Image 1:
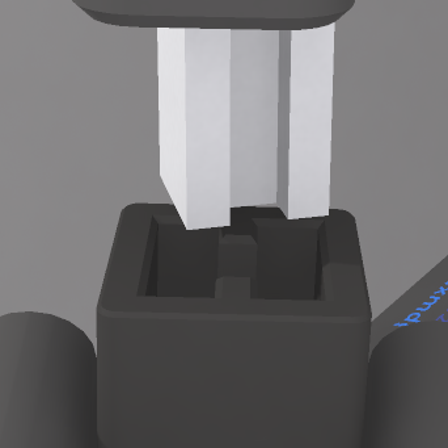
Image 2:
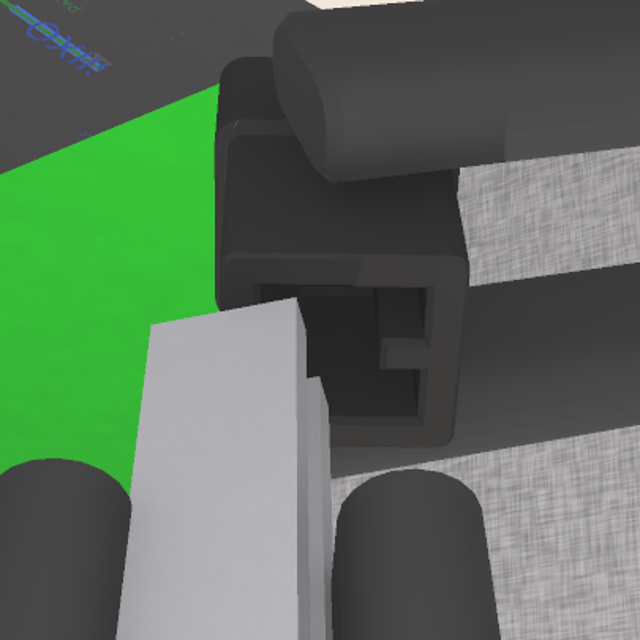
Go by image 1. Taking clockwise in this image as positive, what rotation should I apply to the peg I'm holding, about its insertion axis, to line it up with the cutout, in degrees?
+15°
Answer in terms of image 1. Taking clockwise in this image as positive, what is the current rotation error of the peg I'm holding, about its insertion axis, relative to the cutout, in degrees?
-15°
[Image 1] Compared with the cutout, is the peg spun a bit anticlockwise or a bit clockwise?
anticlockwise
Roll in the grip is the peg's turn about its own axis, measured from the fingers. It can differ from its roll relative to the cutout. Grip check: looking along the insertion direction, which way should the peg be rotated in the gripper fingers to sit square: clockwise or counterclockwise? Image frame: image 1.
Clockwise
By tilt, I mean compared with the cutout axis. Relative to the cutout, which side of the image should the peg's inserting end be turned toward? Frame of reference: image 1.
Left
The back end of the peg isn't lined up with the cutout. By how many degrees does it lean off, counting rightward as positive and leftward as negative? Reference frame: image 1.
-2°
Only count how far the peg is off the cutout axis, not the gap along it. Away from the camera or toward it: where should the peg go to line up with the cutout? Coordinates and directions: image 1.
Toward it
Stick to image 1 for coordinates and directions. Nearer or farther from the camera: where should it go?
nearer
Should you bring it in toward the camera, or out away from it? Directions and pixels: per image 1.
In toward the camera
